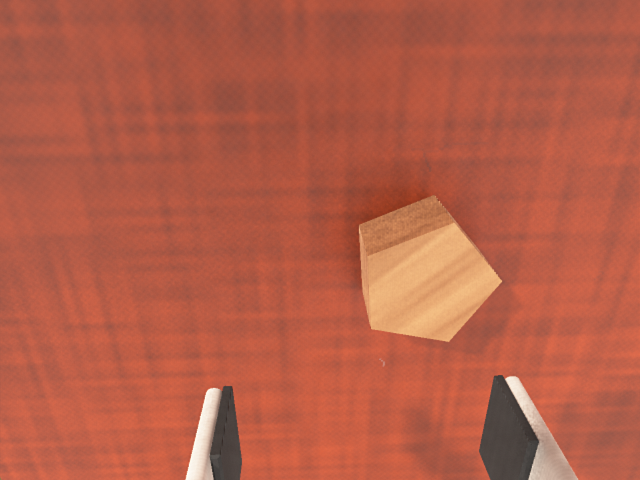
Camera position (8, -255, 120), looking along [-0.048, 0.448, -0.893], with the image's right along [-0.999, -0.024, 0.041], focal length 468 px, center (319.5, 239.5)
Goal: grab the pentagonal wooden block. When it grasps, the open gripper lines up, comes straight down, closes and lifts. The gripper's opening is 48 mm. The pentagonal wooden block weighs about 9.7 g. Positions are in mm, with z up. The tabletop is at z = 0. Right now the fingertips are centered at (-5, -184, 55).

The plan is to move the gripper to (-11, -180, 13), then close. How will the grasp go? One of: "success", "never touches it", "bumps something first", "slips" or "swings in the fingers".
bumps something first

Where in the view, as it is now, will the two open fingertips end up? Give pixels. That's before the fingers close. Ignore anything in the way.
(275, 312) and (447, 306)

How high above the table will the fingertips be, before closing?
13 mm

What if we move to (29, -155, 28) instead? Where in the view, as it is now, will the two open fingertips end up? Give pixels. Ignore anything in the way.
(126, 423) and (306, 415)

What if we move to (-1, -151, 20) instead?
(243, 410) and (407, 403)
